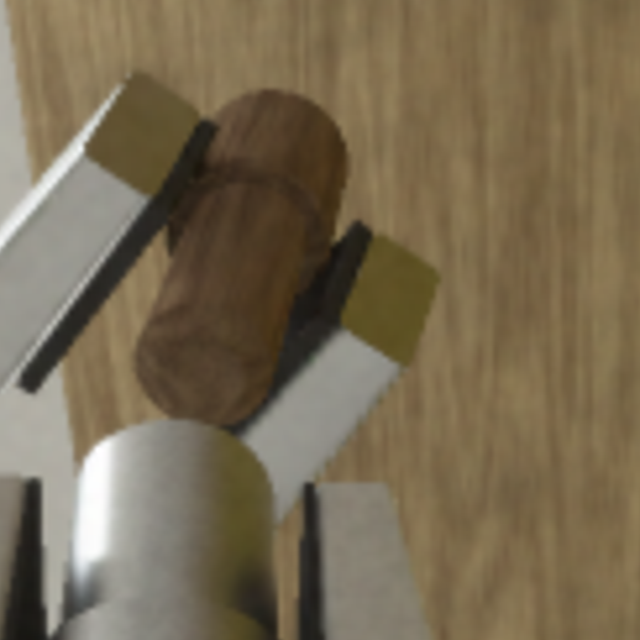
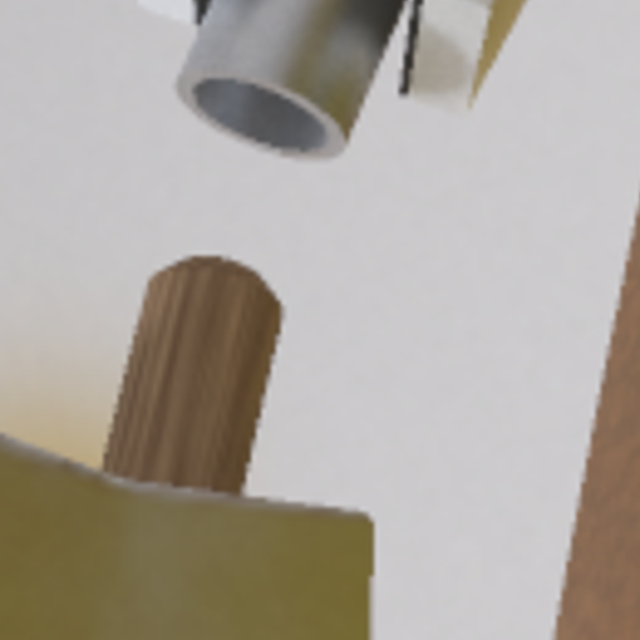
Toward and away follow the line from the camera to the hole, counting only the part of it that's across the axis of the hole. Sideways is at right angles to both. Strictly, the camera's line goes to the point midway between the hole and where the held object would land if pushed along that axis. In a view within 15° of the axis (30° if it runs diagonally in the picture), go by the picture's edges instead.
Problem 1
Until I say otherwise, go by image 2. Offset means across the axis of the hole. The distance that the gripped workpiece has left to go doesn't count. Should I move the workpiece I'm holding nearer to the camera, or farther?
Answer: I should move it nearer.
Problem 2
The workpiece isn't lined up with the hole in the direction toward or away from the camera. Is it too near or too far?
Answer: Too far
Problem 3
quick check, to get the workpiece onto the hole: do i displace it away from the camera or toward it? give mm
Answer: toward the camera, 2.6 mm
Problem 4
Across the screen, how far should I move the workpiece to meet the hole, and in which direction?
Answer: 1.7 mm to the left
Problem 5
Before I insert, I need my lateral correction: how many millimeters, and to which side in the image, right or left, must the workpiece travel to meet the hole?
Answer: 1.7 mm, left
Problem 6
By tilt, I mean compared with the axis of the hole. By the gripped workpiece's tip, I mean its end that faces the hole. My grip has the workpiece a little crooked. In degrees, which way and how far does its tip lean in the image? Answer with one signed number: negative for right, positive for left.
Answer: 7°
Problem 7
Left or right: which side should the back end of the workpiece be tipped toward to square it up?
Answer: Left
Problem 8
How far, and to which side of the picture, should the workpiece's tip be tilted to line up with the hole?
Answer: 7° to the right
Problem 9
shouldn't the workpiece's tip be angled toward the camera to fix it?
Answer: yes
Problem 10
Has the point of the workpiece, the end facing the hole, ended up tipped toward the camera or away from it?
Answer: Away from it
